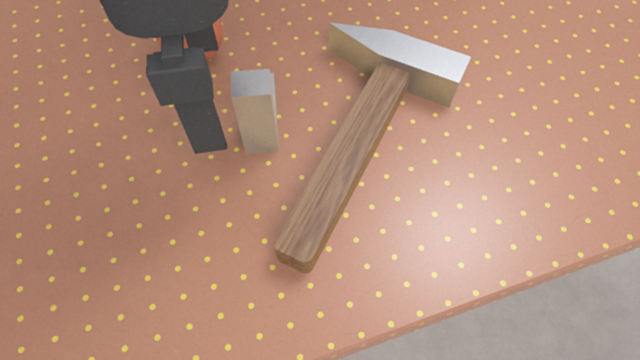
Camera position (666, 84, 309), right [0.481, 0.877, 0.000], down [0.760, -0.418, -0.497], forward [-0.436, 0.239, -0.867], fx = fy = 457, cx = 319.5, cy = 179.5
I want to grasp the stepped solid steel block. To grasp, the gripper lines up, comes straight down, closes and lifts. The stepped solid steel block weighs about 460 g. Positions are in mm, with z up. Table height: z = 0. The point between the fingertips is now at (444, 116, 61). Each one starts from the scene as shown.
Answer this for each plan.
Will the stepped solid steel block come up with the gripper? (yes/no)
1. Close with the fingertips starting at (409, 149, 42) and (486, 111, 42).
yes
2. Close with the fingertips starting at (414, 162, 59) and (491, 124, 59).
yes
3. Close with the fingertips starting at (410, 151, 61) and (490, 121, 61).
yes
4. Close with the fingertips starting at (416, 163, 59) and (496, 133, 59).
yes
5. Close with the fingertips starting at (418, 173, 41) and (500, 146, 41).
yes
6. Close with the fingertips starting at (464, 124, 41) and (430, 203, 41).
yes
